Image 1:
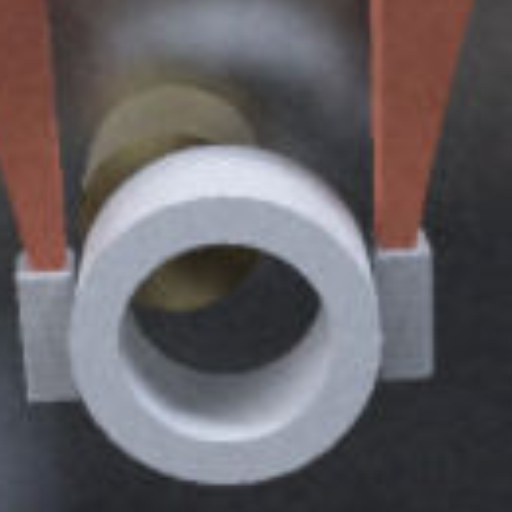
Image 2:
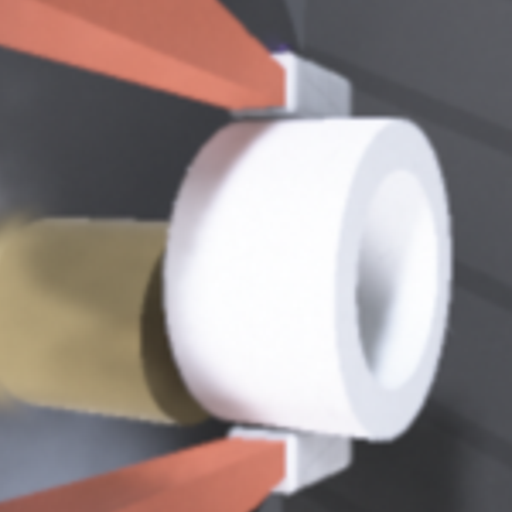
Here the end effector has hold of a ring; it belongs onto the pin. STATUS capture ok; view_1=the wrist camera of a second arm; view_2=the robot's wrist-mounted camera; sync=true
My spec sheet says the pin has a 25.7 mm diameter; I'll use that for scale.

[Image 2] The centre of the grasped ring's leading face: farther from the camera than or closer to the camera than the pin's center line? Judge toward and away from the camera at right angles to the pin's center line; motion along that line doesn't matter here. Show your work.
Image 2: leading end at (248, 270), pin at (199, 324)
Image 1: leading end at (224, 283), pin at (171, 223)
Let g be the gap along the axis, d the offset away from image 2's camera, and s the offset downward in image 2
s ≈ -7.4 mm
In image 2 it looks 5.8 mm out along the axis: 0.85 g + 0.53 d + 0.02 s = 5.8
In image 1 it looks 7.8 mm out along the axis: 0.33 g + 0.94 d + 0.06 s = 7.8
Solving: g = 2.0 mm, d = 8.1 mm
Answer: farther
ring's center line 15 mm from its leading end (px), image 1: (225, 324)
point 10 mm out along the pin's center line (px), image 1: (170, 247)
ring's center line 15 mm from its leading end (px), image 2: (350, 276)
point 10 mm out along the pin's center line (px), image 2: (268, 330)
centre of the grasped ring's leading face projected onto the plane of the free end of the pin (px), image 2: (235, 270)
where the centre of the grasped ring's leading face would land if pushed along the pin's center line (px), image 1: (224, 278)
